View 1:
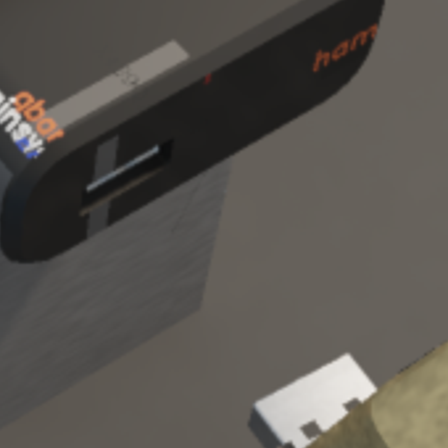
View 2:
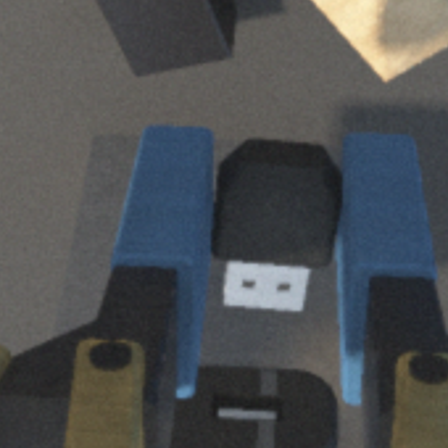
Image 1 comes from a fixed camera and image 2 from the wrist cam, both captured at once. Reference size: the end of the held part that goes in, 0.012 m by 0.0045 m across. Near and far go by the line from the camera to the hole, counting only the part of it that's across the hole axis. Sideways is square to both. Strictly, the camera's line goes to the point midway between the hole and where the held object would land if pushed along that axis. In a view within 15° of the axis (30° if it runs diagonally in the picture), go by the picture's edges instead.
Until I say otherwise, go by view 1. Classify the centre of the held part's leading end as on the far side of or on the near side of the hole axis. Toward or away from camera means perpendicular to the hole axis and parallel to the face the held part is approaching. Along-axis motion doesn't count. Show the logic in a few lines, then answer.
View 1: tip at (297, 388), hole at (126, 177)
View 2: tip at (263, 296), hole at (247, 406)
Let g be the gap along the axis, d the offset away from view 1's camera, and s the offset to the right in view 1
s ≈ -1.4 mm
In view 1 it looks 27.7 mm out along the axis: 0.89 g + 0.45 d = 27.7
In view 2 it looks 16.3 mm out along the axis: 0.54 g + 0.76 d - 0.37 s = 16.3
Solving: g = 32.2 mm, d = -2.1 mm
Answer: Near side
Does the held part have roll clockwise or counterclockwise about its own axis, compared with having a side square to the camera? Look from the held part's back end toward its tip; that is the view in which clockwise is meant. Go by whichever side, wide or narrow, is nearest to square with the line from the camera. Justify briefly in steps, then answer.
Across its tip, its midline runs from (249, 414) to (344, 363)
Square to the camera, that would run from (250, 425) to (344, 352)
So it's rolled about 26° clockwise
Answer: Clockwise
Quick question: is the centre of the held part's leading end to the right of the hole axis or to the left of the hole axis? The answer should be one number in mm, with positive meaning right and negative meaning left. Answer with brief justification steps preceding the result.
Tip at (297, 388), hole at (126, 177)
Gap along the axis ≈ 32.0 mm
Pushed straight in, it lands at (111, 180)
Its miss has a component of 13.2 px left
Scale that way ≈ 9.42 px/mm
Offset = 13.2 / 9.42 = 1.4 mm
Answer: -1.4
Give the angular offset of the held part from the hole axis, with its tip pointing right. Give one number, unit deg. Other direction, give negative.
4
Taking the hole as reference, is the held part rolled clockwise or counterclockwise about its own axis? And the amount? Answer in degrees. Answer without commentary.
Counterclockwise, 1°
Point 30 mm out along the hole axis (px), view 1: (299, 370)
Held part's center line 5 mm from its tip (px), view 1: (325, 424)
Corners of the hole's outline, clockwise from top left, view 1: (82, 189), (174, 137), (169, 165), (79, 217)
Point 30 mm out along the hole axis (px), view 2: (249, 298)
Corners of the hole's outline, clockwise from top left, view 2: (212, 392), (284, 396), (283, 421), (209, 417)
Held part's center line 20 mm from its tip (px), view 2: (276, 211)
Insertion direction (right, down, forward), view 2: [-0.02, 0.73, 0.68]
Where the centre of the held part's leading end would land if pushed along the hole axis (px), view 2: (259, 413)
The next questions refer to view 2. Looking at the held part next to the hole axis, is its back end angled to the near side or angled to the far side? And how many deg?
0°
